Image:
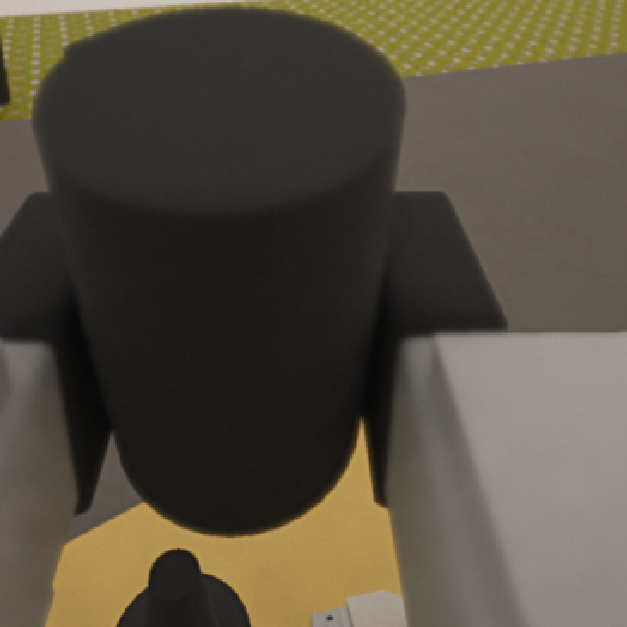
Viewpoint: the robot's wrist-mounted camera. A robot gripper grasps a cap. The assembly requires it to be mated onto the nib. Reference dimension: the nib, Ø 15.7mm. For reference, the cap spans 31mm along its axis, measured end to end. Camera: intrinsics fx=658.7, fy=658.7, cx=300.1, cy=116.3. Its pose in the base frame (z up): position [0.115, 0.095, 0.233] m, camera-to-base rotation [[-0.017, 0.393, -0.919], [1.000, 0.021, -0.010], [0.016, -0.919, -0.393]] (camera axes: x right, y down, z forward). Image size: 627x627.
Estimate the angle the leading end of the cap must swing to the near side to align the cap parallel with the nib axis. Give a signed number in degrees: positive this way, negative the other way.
12
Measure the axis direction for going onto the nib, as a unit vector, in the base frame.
[0.00, 0.00, -1.00]
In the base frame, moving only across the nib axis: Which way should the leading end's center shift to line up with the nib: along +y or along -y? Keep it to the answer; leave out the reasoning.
-y
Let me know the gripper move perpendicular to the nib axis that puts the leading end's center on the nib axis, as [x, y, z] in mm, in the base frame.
[0.3, -6.5, 0.0]
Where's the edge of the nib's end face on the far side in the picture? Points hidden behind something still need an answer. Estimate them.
(174, 548)
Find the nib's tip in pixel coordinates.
(174, 573)
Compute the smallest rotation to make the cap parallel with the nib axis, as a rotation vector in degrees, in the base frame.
[1, -12, 0]
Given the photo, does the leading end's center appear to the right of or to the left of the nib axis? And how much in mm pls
Right, 6.4 mm
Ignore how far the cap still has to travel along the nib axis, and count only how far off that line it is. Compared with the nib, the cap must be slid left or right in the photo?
Left
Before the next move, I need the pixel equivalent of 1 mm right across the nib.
11.1
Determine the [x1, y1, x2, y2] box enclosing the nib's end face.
[148, 548, 200, 600]
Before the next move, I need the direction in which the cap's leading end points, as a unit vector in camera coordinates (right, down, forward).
[-0.02, 0.82, 0.58]
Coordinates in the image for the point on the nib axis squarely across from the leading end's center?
(159, 407)
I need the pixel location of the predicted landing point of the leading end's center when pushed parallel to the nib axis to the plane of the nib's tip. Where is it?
(244, 571)
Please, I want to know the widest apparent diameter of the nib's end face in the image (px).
56 px
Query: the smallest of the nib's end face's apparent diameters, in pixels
47 px
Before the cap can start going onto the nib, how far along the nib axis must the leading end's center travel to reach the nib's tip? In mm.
20.6 mm
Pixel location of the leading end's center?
(239, 406)
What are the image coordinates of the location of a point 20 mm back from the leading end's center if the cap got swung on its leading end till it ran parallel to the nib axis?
(233, 189)
